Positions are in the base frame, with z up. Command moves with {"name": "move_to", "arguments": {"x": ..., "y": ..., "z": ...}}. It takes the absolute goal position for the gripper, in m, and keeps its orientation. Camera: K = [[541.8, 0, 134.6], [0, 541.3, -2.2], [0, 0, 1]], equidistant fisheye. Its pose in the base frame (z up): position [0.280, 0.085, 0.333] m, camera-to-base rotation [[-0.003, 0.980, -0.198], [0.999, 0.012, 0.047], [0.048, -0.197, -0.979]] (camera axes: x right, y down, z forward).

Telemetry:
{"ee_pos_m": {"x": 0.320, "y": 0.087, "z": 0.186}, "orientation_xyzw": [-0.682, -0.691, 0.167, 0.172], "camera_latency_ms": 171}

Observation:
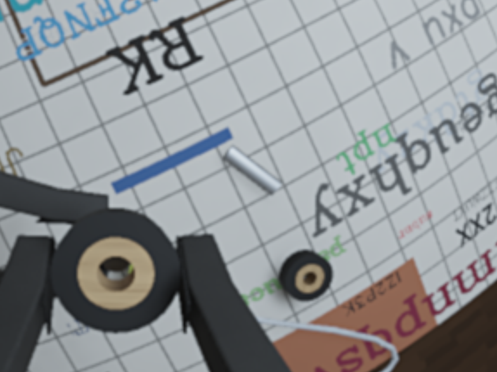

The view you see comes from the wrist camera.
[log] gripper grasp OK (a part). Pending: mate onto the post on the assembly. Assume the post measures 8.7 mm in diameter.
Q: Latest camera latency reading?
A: 171 ms
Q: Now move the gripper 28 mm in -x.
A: {"name": "move_to", "arguments": {"x": 0.292, "y": 0.087, "z": 0.186}}
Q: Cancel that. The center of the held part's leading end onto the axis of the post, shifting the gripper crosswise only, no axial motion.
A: {"name": "move_to", "arguments": {"x": 0.320, "y": 0.087, "z": 0.186}}
